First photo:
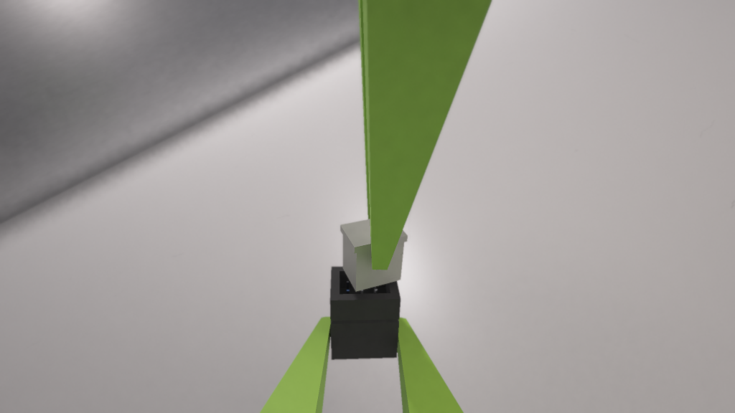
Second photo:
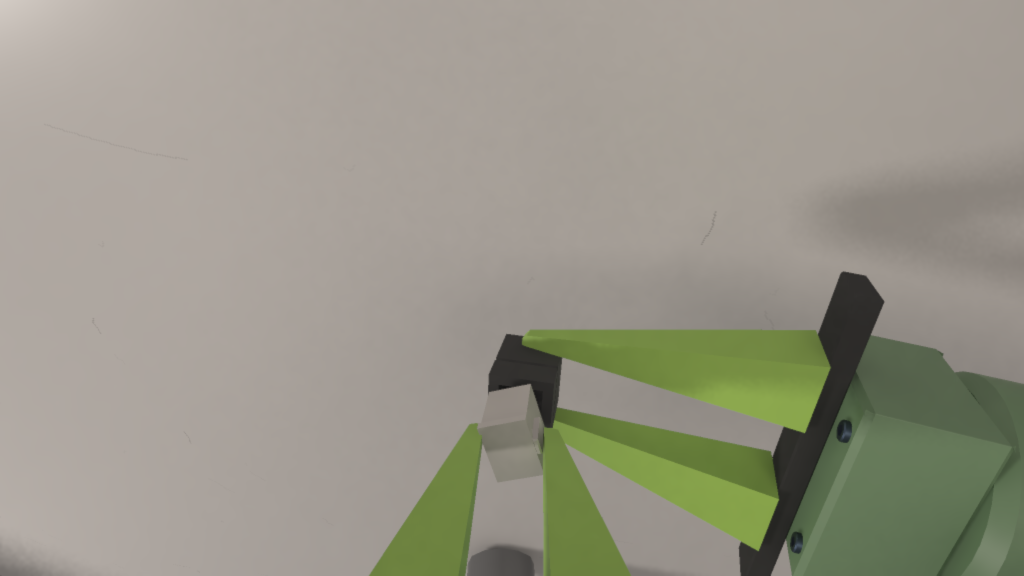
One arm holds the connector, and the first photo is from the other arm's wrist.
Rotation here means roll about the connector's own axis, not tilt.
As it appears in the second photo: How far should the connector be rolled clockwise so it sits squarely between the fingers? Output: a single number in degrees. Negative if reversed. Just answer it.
+19
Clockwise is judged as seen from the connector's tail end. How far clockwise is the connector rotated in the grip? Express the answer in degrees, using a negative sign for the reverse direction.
-19
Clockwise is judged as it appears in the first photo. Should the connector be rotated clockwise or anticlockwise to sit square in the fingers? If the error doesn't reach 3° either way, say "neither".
Clockwise
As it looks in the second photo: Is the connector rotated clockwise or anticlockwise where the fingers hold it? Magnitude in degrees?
19° anticlockwise
